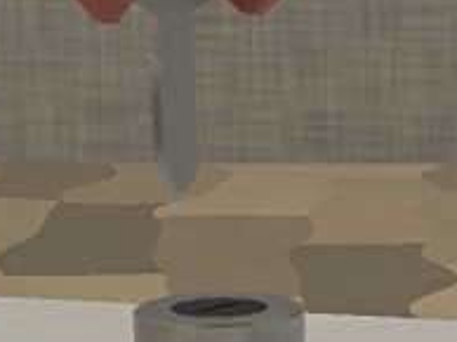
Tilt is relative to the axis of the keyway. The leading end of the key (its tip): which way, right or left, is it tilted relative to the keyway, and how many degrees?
Right, 2°

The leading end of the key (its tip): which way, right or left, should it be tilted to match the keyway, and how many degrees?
Left, 2°

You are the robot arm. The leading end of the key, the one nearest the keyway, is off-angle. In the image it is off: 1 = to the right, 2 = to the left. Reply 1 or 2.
1

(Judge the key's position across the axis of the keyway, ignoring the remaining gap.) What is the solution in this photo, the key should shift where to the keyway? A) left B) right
B

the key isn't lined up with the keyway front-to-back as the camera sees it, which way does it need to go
forward, toward the camera

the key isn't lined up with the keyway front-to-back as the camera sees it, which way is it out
back, away from the camera

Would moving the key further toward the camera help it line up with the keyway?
Yes
